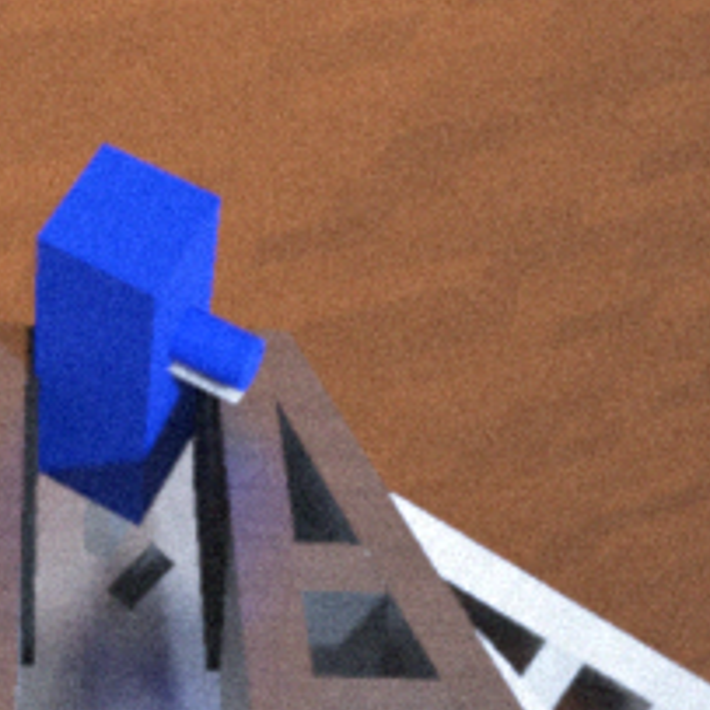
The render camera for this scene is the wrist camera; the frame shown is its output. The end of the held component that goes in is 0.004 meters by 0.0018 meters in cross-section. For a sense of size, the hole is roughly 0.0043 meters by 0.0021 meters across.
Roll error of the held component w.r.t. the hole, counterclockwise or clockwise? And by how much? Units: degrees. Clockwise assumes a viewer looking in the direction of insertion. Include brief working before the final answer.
Across its leading end, its midline runs from (98, 524) to (123, 538)
Matched to the hole, that would run from (100, 521) to (121, 541)
So it's rolled about 16° counterclockwise
=> counterclockwise, 16 degrees
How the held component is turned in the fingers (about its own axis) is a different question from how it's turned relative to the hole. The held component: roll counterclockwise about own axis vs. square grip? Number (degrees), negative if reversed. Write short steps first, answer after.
Across its leading end, its midline runs from (98, 524) to (123, 538)
Square in the fingers, that would run from (96, 531) to (125, 531)
So it's rolled about 29° clockwise
=> -29
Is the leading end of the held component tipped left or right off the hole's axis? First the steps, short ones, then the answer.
Leading end at (111, 531)
30 mm back along its center line: (127, 241)
If it were straight, that would be at (76, 292)
The difference has a component of 57.9 px right
At about 18.34 px/mm, that's 57.9 / 18.34 = 3.2 mm
Its tail end leans asin(3.2 / 30) = 6° that way, so its leading end points left
=> left
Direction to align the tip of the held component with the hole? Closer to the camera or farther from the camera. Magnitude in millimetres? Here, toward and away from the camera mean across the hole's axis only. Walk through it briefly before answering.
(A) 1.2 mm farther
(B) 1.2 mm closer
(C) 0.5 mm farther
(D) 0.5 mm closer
Leading end at (111, 531), hole at (141, 576)
Gap along the axis ≈ 4.5 mm
Pushed straight in, it lands at (115, 561)
Its miss has a component of 18.8 px farther from the camera
Scale that way ≈ 15.32 px/mm
Offset = 18.8 / 15.32 = 1.2 mm
=> B
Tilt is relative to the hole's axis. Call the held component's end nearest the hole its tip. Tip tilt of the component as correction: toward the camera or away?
As correction, the tip should be tilted 5° away from the camera.
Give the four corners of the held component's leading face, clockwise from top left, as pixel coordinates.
(113, 499), (138, 513), (108, 563), (82, 549)
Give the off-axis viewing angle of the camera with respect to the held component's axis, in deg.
30 degrees
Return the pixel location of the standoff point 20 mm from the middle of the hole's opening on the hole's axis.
(123, 433)
